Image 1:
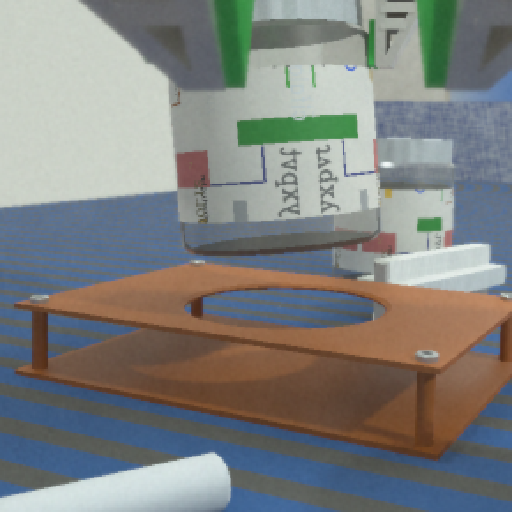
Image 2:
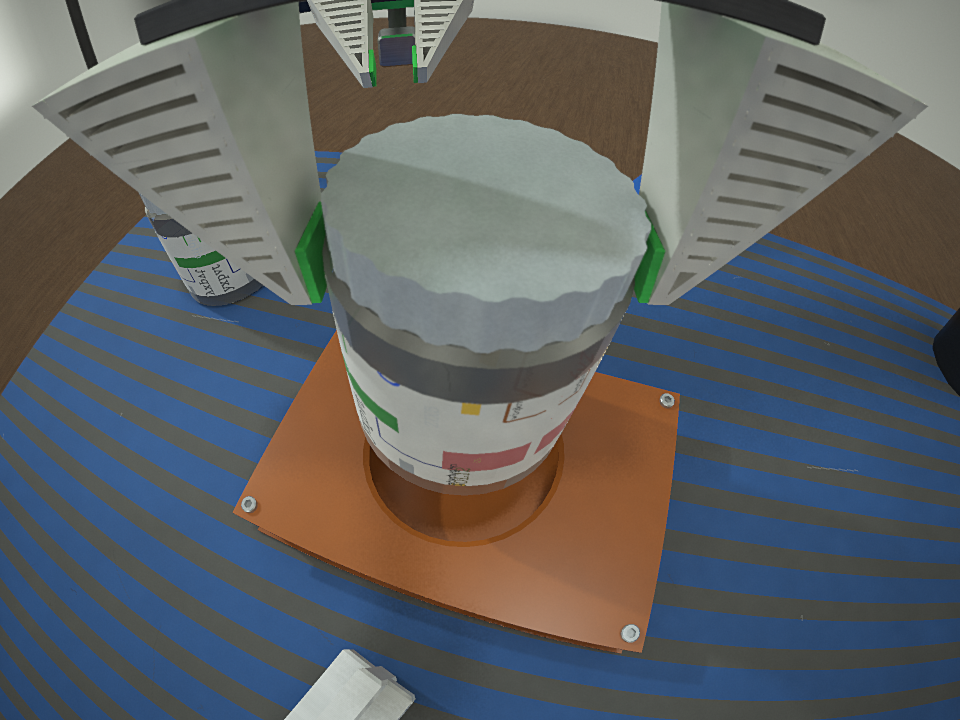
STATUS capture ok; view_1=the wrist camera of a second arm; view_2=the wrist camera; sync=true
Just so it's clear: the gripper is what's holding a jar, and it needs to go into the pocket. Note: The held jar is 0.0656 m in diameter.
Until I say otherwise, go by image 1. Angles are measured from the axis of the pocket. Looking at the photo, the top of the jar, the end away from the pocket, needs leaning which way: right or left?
right
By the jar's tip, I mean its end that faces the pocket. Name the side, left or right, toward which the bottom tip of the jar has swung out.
right
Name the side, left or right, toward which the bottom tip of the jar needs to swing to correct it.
left
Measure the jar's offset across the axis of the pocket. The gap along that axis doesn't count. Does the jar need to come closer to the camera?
No.
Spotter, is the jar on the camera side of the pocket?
Yes
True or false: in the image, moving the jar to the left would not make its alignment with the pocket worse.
False
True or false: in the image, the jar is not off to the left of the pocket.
False
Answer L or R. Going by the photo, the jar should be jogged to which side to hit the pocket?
R
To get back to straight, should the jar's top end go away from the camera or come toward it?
Toward
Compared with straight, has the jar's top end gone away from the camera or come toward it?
Away
